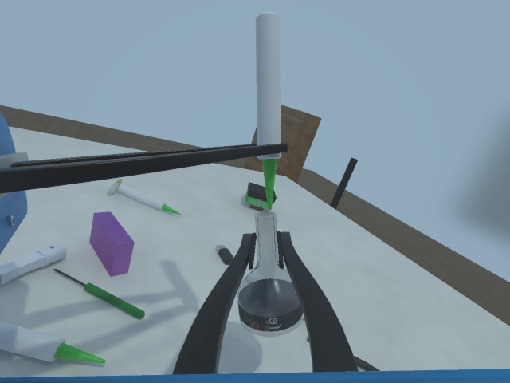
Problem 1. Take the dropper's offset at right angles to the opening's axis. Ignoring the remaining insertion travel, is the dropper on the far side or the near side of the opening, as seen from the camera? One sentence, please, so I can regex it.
It is on the near side.
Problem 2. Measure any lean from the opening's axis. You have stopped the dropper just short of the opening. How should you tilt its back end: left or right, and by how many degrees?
Left, 2.5°
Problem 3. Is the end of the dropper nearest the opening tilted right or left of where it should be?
left
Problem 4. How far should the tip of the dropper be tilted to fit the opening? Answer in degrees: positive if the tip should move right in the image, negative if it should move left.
+2.5°
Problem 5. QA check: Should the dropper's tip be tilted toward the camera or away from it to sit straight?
The tip should be tilted 5.8° away from the camera.
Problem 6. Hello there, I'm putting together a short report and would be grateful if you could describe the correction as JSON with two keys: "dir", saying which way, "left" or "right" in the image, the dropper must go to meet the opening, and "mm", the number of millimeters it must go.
{"dir": "left", "mm": 3.0}
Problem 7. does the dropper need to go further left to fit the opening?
yes
